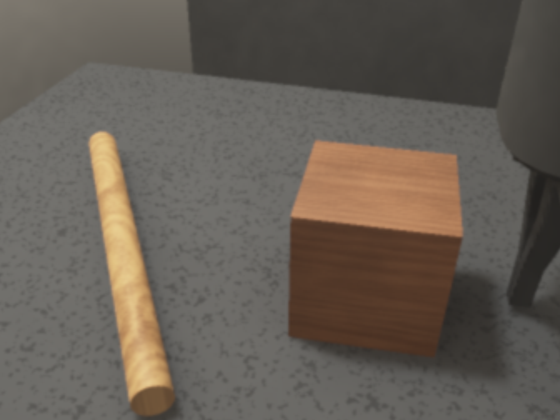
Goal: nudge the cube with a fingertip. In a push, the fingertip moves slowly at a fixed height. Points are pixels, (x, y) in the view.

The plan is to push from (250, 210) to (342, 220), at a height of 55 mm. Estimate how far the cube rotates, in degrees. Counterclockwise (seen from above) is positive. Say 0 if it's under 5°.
12

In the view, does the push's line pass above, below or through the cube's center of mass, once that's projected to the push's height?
Below it

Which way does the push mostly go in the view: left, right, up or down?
right
